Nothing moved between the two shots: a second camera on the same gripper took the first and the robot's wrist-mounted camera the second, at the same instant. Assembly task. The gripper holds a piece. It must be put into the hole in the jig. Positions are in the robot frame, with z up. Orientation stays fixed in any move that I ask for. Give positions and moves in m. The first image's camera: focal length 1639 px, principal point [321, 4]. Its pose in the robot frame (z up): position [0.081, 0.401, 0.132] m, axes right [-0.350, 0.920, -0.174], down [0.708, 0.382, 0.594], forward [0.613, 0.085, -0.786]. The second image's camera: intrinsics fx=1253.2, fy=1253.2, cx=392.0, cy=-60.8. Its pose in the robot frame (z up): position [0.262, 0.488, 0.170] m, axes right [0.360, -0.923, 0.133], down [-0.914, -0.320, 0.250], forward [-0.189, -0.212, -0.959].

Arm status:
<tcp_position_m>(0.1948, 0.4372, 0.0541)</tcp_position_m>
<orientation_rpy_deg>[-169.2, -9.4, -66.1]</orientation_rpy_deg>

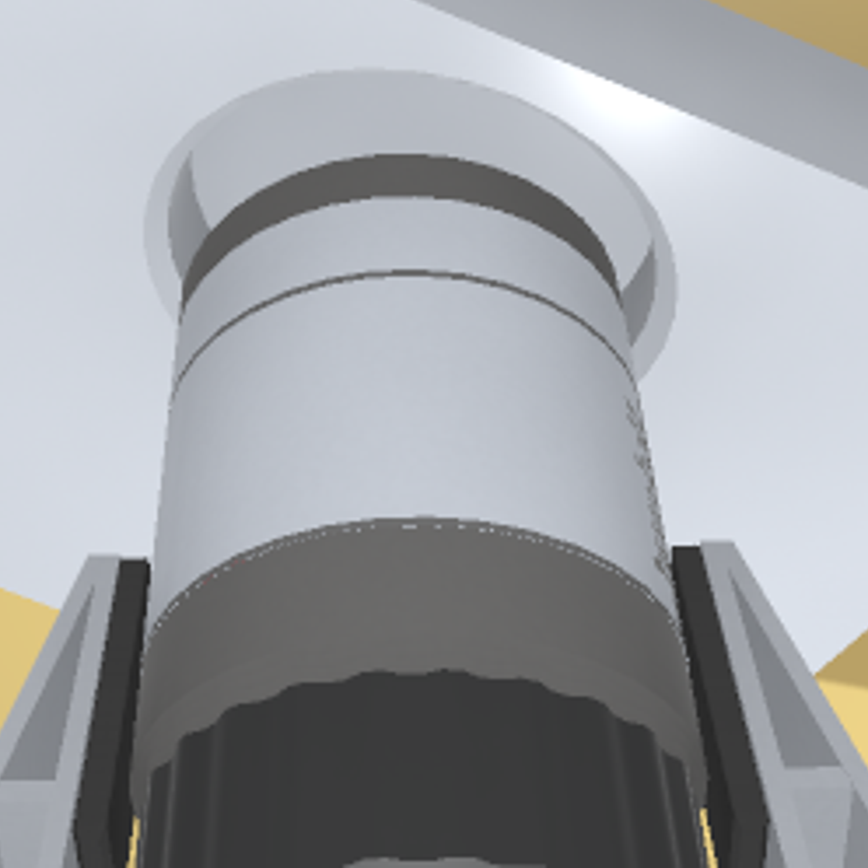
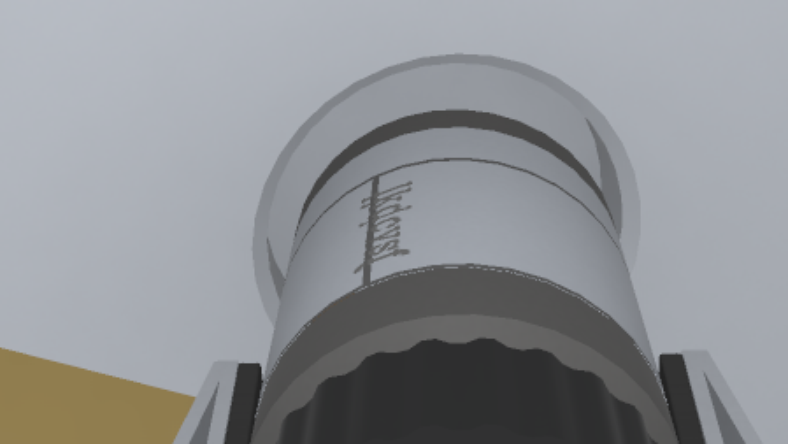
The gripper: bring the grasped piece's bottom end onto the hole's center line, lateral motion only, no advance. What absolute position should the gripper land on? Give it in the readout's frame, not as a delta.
(0.1948, 0.4372, 0.0541)
